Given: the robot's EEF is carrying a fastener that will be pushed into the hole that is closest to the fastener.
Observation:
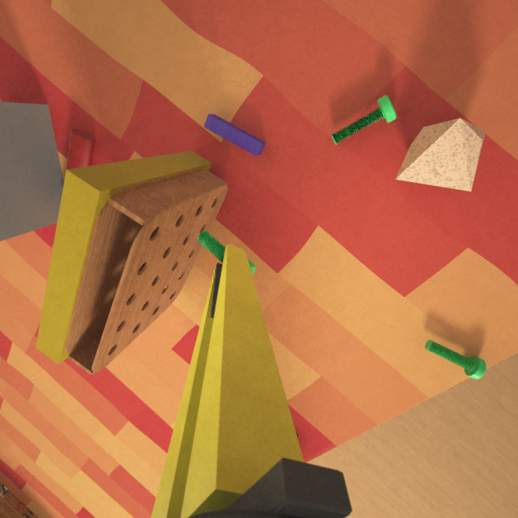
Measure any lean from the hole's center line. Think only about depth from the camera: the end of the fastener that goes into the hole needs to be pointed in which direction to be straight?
Toward the camera
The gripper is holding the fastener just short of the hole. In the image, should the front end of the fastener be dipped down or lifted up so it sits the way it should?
down
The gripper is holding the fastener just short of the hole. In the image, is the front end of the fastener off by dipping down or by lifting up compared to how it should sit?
up
